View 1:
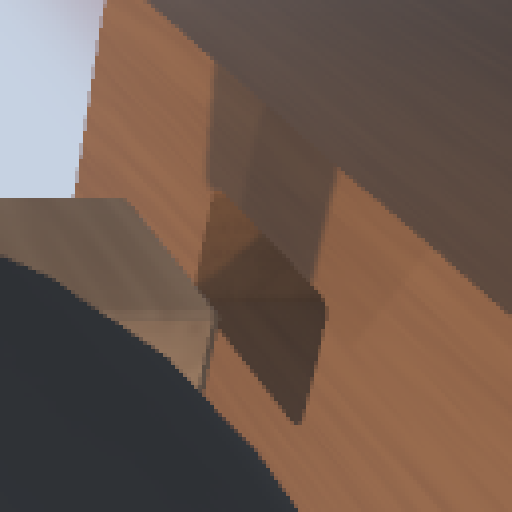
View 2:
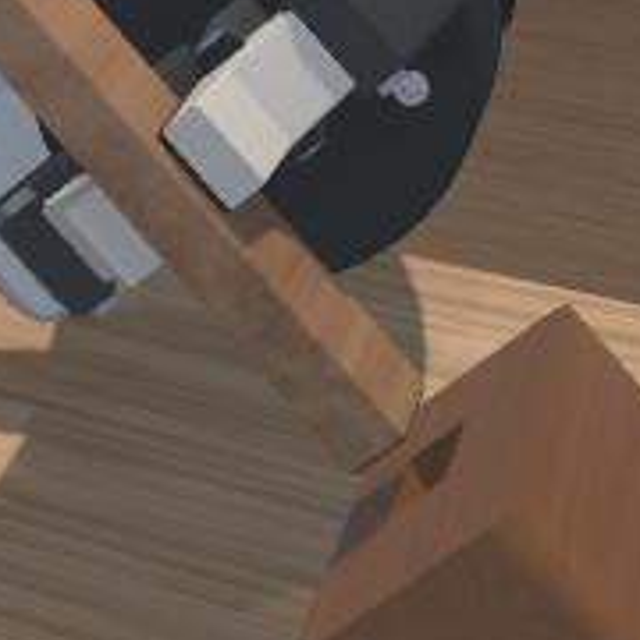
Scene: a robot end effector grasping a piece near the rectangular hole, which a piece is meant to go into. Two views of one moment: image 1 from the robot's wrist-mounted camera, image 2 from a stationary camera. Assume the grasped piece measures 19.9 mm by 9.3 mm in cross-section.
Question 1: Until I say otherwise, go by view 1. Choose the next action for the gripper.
It's lined up and straight, so slide it straight in.
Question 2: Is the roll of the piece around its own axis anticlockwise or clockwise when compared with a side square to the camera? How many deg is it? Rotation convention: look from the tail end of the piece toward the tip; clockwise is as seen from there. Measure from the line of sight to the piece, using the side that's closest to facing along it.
28 degrees clockwise
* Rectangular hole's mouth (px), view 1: (254, 300)
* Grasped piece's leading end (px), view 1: (166, 303)
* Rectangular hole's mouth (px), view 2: (424, 470)
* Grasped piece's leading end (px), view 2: (393, 431)
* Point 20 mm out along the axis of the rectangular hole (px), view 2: (324, 356)
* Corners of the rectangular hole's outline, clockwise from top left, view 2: (406, 460), (465, 419), (444, 480), (382, 522)
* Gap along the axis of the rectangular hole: 6.7 mm
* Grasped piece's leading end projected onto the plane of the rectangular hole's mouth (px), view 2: (426, 469)
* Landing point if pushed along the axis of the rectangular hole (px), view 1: (253, 302)
